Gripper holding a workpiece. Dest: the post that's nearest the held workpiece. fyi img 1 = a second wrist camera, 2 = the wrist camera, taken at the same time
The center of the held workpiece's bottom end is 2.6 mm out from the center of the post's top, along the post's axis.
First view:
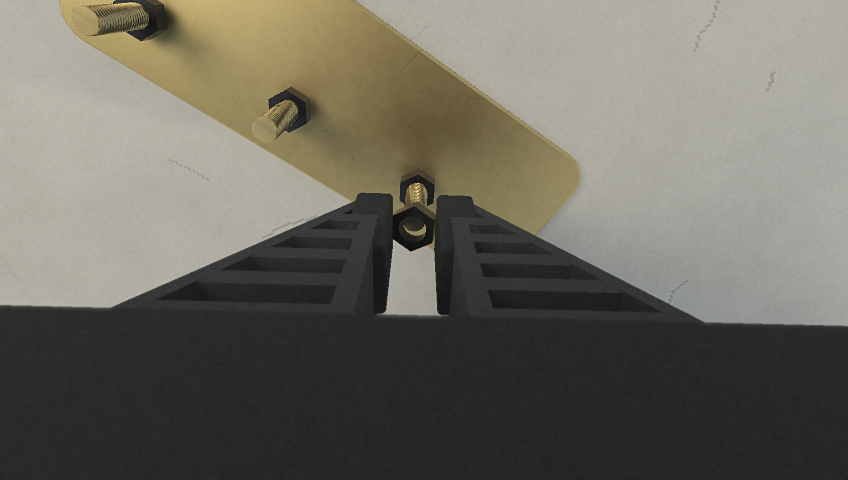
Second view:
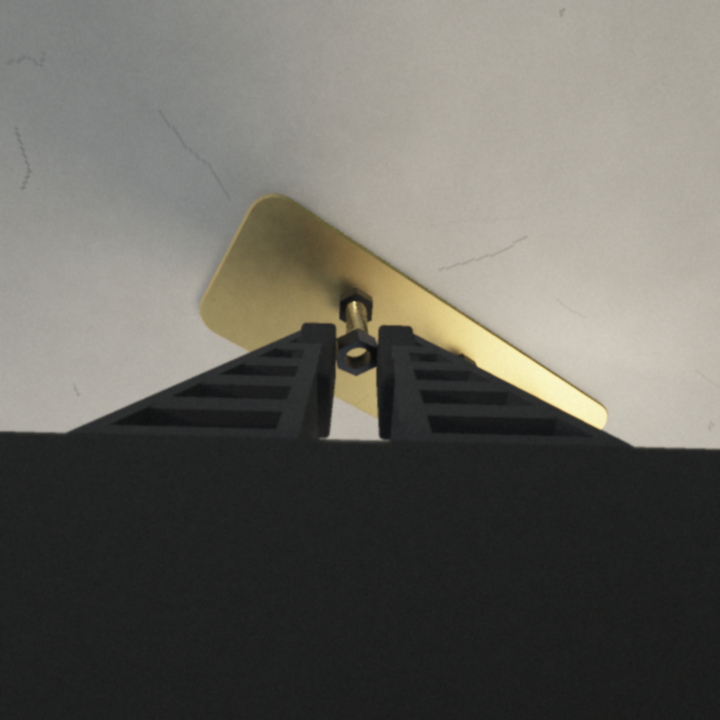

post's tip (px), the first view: (413, 221)
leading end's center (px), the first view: (416, 223)
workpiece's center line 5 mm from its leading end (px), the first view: (412, 229)
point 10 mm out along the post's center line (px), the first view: (411, 241)
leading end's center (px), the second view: (355, 346)
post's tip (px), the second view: (357, 338)
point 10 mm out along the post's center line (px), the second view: (358, 357)
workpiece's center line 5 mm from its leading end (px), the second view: (357, 358)
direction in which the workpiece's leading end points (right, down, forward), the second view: [-0.15, -0.62, 0.77]
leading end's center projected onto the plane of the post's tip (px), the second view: (354, 341)
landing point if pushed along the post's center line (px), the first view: (416, 218)

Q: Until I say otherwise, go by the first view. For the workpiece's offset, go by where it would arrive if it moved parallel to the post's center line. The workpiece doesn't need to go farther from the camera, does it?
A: Yes, it does.

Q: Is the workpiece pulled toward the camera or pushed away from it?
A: pulled

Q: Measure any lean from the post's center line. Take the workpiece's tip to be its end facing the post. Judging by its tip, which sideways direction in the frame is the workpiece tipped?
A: Right

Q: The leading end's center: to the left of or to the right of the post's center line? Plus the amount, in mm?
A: 0.6 mm right

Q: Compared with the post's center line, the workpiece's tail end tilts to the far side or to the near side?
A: near side

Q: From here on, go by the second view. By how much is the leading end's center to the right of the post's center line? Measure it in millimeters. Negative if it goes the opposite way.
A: -0.7

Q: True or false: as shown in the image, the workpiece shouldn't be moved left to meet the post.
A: True
